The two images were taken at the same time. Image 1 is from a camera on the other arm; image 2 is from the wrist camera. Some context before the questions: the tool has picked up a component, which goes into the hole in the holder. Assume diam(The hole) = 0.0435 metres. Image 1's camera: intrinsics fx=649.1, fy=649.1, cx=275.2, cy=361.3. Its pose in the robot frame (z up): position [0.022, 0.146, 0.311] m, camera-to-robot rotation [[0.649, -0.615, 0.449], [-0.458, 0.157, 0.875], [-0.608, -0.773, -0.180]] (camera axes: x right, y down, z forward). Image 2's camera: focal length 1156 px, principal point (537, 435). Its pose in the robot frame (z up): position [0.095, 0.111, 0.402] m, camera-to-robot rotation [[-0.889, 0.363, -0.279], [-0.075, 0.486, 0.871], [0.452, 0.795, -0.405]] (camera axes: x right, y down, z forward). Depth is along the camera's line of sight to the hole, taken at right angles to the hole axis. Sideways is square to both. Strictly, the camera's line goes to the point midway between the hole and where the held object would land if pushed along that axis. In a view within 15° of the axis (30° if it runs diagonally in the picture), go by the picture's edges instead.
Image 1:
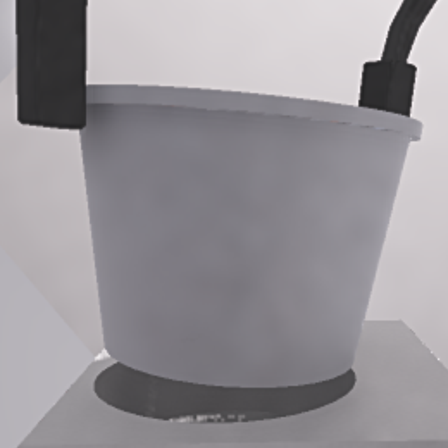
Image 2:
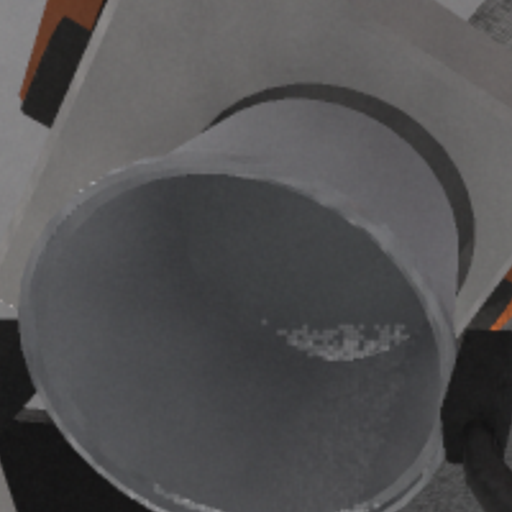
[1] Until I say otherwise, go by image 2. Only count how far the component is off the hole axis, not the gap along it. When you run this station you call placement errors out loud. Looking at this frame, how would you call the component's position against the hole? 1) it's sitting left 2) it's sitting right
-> 1
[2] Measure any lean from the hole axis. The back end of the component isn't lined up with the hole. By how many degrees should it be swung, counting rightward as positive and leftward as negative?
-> +5°
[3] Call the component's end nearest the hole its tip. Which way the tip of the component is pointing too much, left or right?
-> It points too much to the right.
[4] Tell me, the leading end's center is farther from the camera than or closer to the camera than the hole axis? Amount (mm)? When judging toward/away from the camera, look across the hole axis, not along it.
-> 0.4 mm closer
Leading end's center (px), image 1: (230, 346)
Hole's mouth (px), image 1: (226, 374)
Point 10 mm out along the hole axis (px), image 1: (224, 316)
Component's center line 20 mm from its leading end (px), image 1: (239, 224)
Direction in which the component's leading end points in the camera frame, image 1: [-0.09, 0.96, 0.28]
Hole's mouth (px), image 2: (327, 228)
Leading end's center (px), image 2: (317, 239)
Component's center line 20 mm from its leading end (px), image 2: (278, 305)
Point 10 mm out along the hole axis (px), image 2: (316, 261)
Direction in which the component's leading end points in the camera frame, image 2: [0.09, -0.56, 0.82]
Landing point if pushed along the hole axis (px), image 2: (323, 223)
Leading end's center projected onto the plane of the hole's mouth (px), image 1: (231, 375)
